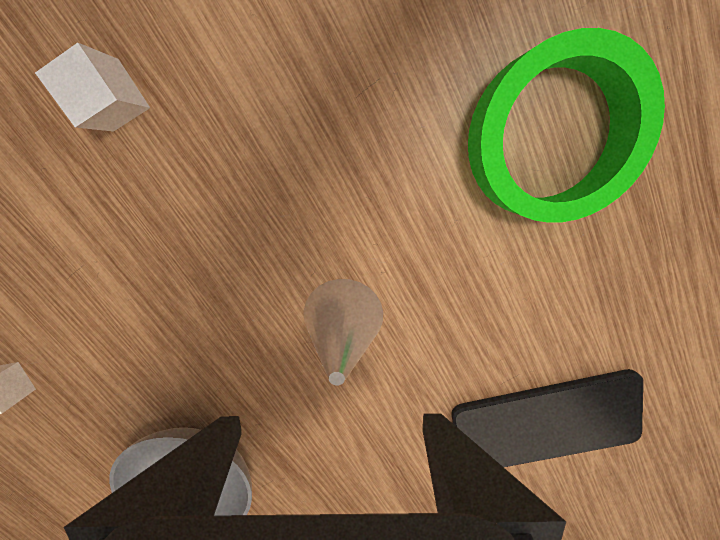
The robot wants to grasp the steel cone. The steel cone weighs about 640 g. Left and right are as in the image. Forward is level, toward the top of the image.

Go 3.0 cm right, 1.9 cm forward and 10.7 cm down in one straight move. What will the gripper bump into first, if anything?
The steel cone
